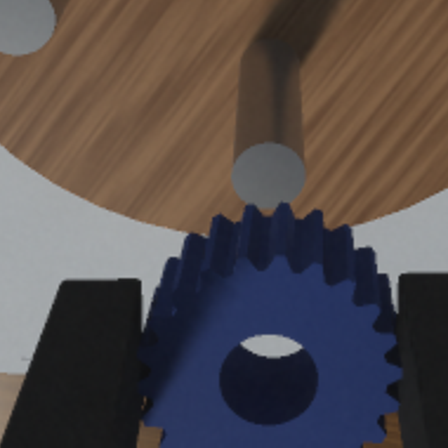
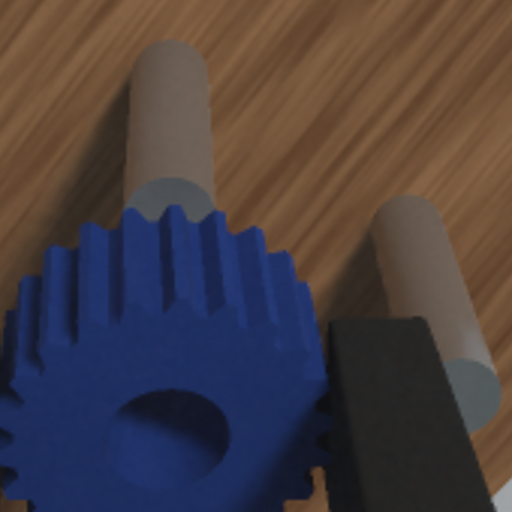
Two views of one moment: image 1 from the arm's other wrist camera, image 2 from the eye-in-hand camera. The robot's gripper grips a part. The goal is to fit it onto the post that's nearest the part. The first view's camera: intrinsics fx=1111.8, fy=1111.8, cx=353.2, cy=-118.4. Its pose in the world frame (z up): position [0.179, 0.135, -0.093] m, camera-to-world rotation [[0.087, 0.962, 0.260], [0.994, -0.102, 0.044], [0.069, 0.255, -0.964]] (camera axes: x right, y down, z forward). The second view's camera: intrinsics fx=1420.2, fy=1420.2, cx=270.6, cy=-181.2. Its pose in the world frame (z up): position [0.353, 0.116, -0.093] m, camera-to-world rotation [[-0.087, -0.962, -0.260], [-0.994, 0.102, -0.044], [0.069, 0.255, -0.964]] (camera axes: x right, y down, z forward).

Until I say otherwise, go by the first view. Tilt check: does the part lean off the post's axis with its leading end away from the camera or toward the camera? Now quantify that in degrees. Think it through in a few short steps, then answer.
If it were straight, the part would be seen about 36° from end-on
It's seen about 31° from end-on
Its back end leans 36 - 31 = 5° toward the camera, so its leading end points away from the camera
Answer: 5° away
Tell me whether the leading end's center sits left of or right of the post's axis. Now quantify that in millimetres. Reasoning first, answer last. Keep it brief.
Leading end at (273, 316), post at (268, 176)
Gap along the axis ≈ 28.3 mm
Pushed straight on, it lands at (274, 198)
Its miss has a component of 5.5 px right
Scale that way ≈ 6.62 px/mm
Offset = 5.5 / 6.62 = 0.8 mm
Answer: 0.8 mm right
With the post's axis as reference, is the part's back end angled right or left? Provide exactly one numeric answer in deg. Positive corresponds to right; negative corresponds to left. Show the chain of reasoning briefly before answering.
Leading end at (273, 316)
10 mm back along its center line: (270, 362)
If it were straight, that would be at (273, 369)
The difference has a component of 3.7 px left
At about 8.46 px/mm, that's 3.7 / 8.46 = 0.4 mm
Its back end leans asin(0.4 / 10) = 2° that way, so its leading end points right
Answer: -2
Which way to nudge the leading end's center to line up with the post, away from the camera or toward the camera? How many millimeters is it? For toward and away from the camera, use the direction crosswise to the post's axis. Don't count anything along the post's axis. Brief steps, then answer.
The first view: leading end at (273, 316), post at (268, 176)
The second view: leading end at (161, 336), post at (169, 219)
Let g be the gap along the axis, d the offset away from the first view's camera, and s the offset to the right in the first view
s ≈ 0.8 mm
In the first view it looks 17.2 mm out along the axis: 0.49 g + 0.87 d = 17.2
In the second view it looks 11.1 mm out along the axis: 0.51 g - 0.86 d = 11.1
Solving: g = 28.3 mm, d = 3.9 mm
Answer: 3.9 mm toward
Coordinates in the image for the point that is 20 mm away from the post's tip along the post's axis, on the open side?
(267, 252)
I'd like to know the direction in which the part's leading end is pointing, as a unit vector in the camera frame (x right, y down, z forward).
[-0.03, -0.16, 0.99]
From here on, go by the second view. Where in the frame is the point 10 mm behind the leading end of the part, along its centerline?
(165, 410)
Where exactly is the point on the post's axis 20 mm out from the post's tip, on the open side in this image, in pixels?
(169, 319)
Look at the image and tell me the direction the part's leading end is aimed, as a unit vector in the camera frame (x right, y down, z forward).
[-0.11, -0.35, 0.93]
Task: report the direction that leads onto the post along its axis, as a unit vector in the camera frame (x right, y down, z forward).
[-0.07, -0.26, 0.96]
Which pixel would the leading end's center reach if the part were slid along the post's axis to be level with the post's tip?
(162, 191)
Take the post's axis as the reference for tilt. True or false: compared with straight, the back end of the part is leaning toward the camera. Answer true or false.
false
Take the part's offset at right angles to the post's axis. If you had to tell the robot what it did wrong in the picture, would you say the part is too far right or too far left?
I'd say it's too far left.
